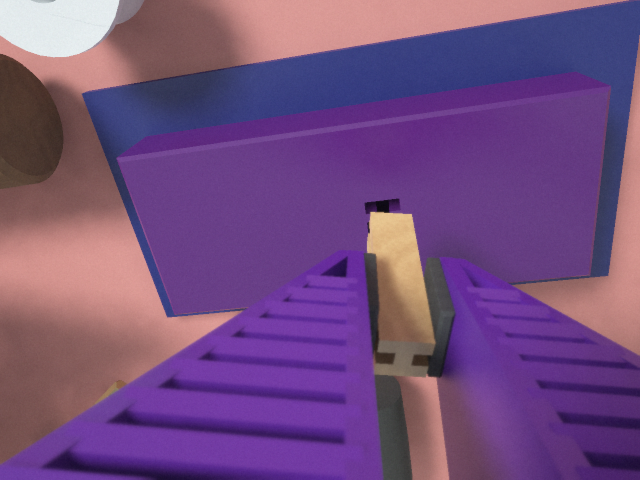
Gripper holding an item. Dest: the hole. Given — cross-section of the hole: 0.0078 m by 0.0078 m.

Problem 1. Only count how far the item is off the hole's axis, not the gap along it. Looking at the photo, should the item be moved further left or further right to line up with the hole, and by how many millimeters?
Further left, 0.7 mm
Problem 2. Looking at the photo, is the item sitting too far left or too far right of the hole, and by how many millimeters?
Too far right, 0.7 mm
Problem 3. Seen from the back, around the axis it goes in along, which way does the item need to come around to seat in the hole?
Counterclockwise
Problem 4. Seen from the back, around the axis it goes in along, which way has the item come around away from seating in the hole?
Clockwise
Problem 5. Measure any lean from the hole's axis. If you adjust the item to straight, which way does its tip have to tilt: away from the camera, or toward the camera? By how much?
Away from the camera, 10 degrees
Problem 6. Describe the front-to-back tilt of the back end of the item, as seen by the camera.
Leaning away from the camera
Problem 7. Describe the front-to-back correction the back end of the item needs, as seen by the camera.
Leaning toward the camera
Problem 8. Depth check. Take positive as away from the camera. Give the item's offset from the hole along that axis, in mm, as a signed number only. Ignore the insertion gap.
-6.0
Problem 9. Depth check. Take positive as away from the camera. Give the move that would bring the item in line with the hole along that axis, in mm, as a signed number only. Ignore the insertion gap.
+6.0
